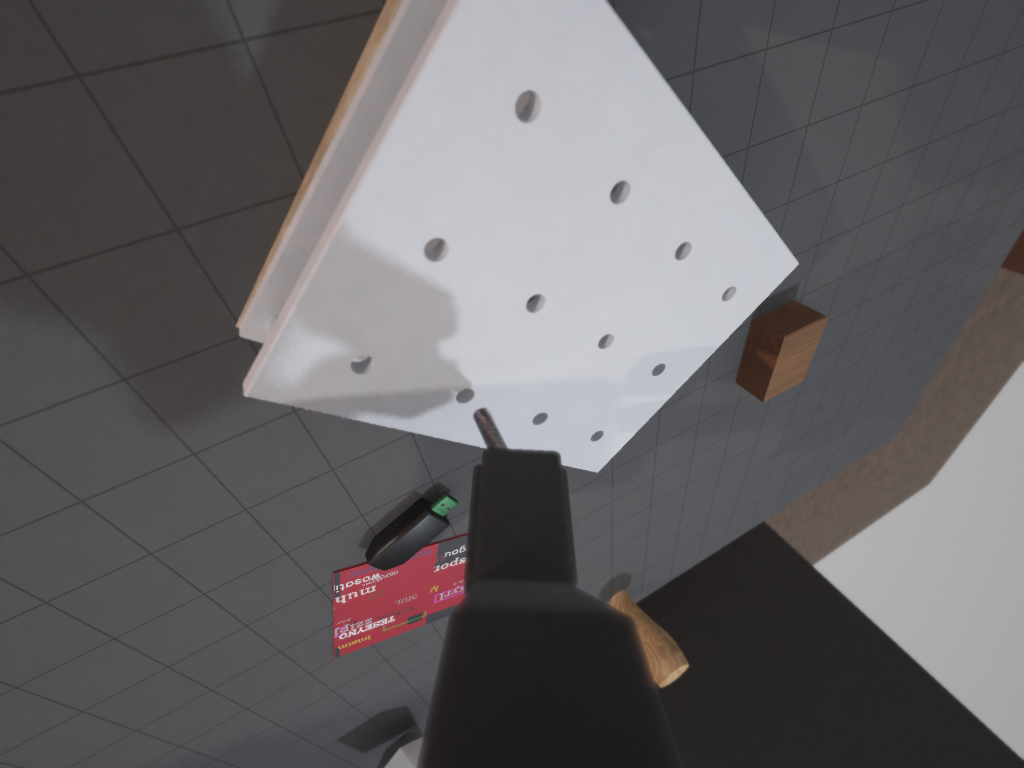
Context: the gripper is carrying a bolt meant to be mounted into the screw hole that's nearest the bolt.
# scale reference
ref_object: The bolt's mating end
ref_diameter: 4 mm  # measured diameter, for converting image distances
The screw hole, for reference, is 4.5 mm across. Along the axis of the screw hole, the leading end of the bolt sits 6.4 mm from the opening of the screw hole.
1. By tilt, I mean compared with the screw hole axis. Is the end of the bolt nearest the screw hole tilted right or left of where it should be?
right

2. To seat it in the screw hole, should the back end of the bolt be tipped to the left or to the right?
right

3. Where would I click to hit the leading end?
[481, 413]

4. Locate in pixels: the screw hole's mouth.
[465, 396]

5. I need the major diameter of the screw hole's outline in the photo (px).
20 px

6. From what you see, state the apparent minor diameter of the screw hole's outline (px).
13 px

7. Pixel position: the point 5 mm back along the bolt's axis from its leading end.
[488, 429]

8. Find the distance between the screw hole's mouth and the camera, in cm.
11.2 cm

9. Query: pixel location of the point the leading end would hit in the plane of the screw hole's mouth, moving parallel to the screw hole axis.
[470, 394]

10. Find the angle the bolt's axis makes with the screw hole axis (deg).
3 degrees
